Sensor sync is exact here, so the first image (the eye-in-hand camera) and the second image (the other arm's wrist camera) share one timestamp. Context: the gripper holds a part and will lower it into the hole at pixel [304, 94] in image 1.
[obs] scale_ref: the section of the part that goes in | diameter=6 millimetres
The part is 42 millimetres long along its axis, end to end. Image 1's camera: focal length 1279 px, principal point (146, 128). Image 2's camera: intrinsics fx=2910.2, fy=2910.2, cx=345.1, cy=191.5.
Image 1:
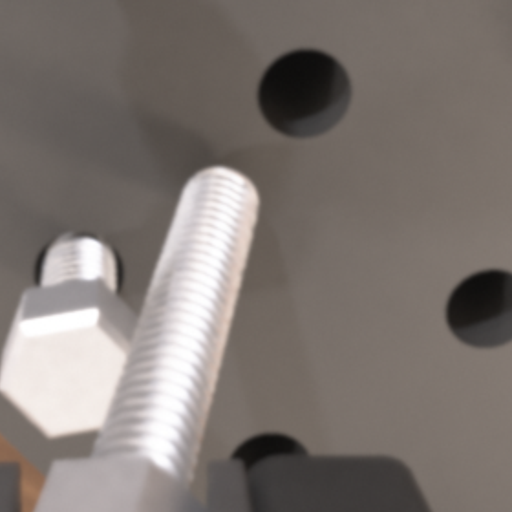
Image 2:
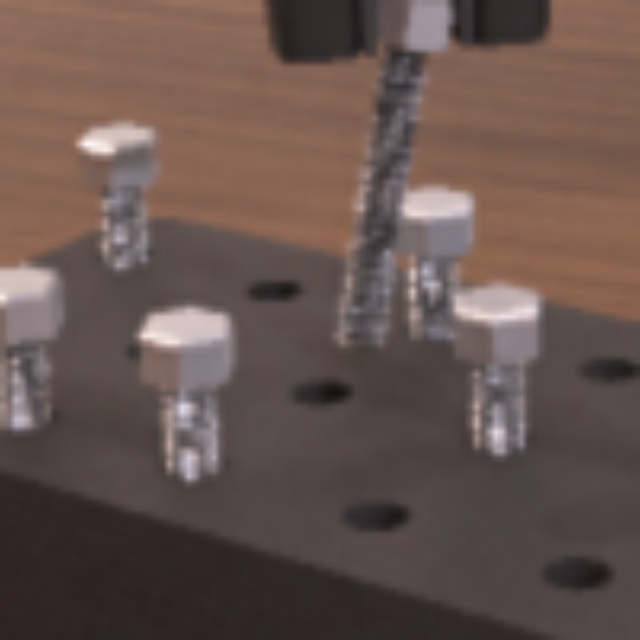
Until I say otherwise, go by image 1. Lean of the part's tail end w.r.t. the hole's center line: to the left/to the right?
Left
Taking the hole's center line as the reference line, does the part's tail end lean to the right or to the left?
Left
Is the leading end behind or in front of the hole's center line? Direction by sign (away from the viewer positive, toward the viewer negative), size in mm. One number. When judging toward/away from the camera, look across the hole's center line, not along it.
5.4
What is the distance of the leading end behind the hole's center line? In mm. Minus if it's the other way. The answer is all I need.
5.4
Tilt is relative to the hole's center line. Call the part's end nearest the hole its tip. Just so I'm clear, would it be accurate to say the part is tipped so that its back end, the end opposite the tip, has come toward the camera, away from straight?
No
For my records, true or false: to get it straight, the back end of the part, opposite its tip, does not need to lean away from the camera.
True
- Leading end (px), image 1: (221, 198)
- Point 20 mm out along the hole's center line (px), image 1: (348, 190)
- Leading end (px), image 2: (359, 342)
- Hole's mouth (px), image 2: (320, 393)
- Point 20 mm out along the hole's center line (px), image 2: (314, 232)
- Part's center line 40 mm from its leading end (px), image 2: (411, 13)
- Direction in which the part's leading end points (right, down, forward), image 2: [-0.15, 0.97, 0.16]
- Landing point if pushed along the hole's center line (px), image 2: (359, 362)
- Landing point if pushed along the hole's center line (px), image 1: (219, 186)
